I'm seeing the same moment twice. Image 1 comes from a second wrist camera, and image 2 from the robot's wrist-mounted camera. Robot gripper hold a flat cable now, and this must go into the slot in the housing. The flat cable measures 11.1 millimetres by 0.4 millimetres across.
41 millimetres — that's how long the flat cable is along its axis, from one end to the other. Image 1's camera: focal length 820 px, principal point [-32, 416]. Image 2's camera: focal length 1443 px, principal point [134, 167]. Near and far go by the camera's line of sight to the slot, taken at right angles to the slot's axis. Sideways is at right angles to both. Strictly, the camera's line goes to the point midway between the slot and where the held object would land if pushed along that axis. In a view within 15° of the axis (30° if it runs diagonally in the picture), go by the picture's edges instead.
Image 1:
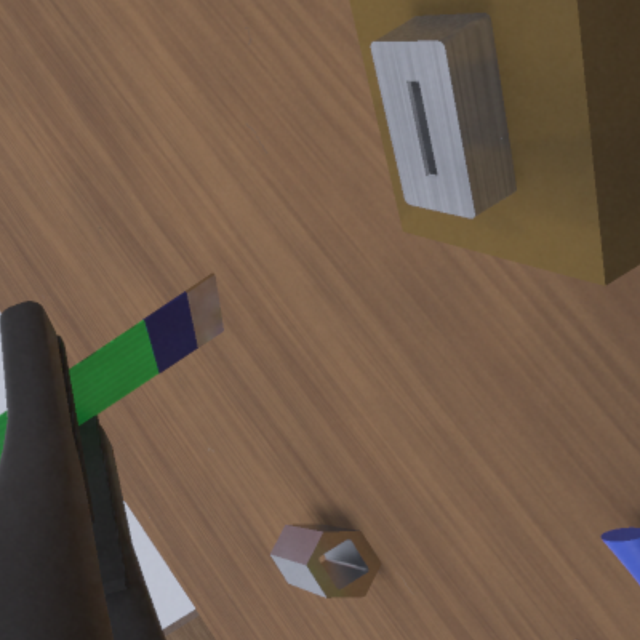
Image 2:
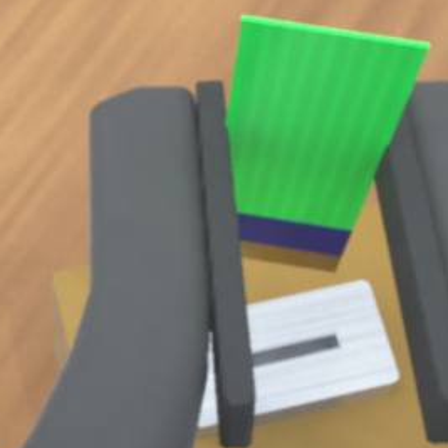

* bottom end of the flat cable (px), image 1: [218, 303]
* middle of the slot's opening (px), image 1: [422, 130]
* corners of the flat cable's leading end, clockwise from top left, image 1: [213, 272], [215, 274], [224, 330], [222, 328]
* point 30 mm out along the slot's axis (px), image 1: [212, 259]
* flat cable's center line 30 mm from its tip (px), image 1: [16, 437]
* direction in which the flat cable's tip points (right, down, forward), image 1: [0.83, -0.55, 0.01]
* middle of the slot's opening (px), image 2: [283, 351]
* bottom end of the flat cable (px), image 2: [270, 260]
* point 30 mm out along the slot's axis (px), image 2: [332, 252]
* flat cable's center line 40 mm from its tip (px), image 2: [334, 35]
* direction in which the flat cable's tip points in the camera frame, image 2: [-0.01, 0.39, 0.92]
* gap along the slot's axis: 31.1 mm
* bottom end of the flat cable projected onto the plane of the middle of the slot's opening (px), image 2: [231, 362]
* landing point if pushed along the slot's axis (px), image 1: [430, 172]

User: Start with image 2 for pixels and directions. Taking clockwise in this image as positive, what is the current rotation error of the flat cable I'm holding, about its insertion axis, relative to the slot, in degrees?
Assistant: +23°

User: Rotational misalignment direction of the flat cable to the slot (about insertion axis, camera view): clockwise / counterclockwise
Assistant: clockwise

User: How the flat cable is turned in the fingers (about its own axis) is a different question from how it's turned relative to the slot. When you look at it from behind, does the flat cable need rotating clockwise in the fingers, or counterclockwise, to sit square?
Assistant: counterclockwise

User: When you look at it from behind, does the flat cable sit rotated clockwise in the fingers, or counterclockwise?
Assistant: clockwise

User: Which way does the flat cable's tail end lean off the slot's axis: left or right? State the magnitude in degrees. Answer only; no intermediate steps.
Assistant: left, 2 degrees

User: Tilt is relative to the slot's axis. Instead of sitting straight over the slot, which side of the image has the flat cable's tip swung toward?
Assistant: Right

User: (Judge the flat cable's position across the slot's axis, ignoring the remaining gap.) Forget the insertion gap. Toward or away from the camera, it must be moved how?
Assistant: Away from the camera

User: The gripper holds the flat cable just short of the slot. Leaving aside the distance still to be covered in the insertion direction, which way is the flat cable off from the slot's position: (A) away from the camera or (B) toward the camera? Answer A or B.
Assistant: B

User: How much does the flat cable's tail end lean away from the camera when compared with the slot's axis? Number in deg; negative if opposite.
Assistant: -2

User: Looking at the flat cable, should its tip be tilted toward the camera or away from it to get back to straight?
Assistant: toward

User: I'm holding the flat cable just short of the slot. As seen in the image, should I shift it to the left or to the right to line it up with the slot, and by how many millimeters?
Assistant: To the right, 4.6 mm

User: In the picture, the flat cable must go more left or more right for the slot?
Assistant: More right

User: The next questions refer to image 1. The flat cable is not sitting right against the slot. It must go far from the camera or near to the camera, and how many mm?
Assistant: Near to the camera, by 2.9 mm.

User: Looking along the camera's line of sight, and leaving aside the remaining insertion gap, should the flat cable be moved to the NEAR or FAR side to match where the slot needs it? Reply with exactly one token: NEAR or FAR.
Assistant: NEAR

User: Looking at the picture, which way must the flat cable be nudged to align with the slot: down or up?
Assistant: Up

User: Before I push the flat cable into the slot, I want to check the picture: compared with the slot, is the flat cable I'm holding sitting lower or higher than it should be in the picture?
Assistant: lower
